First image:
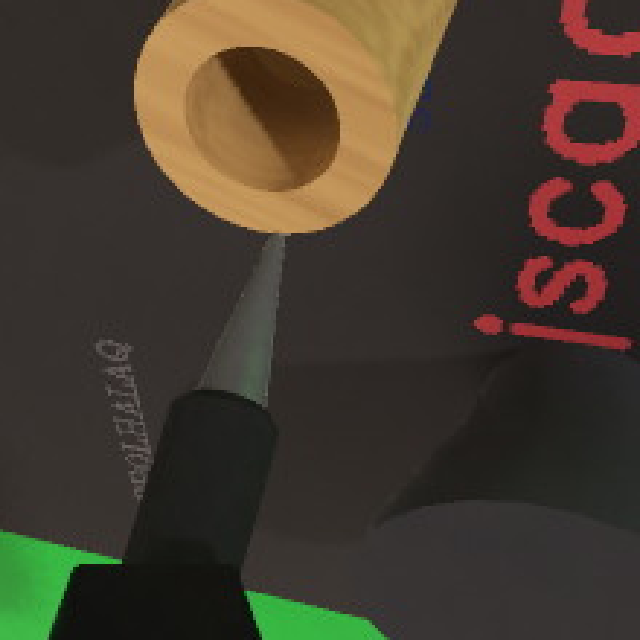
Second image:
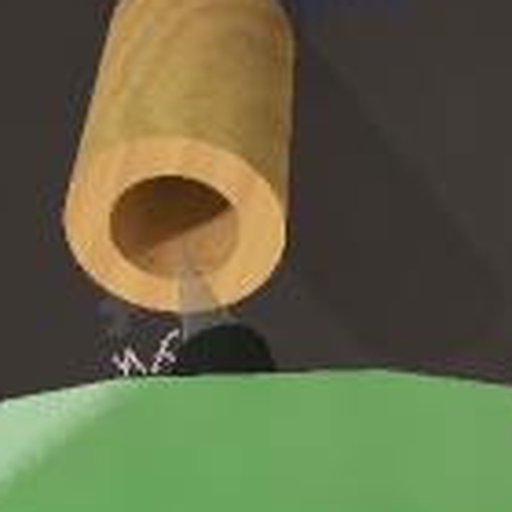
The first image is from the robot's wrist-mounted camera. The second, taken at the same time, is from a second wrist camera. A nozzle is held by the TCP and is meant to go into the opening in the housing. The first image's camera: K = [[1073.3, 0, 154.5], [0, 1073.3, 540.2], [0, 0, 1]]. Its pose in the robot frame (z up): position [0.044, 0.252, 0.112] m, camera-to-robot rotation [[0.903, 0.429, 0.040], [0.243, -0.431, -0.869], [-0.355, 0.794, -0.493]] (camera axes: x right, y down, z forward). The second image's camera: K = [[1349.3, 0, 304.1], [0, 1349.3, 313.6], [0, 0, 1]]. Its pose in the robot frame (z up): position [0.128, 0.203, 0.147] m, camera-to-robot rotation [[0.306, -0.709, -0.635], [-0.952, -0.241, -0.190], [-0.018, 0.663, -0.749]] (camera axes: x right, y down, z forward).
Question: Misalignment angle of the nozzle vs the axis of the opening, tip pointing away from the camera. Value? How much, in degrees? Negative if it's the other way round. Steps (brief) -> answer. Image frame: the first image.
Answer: If it were straight, the nozzle would be seen about 43° from end-on
It's seen about 59° from end-on
Its back end leans 59 - 43 = 16° farther from the camera, so its tip points closer to the camera
So: -16
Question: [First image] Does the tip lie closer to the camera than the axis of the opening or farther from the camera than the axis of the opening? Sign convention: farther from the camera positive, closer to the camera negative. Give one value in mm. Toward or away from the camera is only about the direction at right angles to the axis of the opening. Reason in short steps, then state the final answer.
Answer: The first image: tip at (278, 234), opening at (260, 123)
The second image: tip at (181, 256), opening at (175, 229)
Let g be the gap along the axis, d the offset away from the first image's camera, and s the offset to the right in the first image
s ≈ 5.2 mm
In the first image it looks 6.6 mm out along the axis: 0.63 g + 0.78 d - 0.03 s = 6.6
In the second image it looks 1.0 mm across the axis (right is positive): 0.99 d + 0.15 s = 1.0
Solving: g = 10.4 mm, d = 0.2 mm
So: 0.2
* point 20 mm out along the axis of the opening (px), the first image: (178, 284)
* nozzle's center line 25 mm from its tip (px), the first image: (193, 526)
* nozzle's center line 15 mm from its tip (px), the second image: (217, 354)
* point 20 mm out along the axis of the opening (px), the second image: (155, 362)
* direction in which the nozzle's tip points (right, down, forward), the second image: [-0.28, -0.60, 0.75]
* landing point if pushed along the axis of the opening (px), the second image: (190, 191)
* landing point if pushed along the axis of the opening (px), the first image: (315, 153)
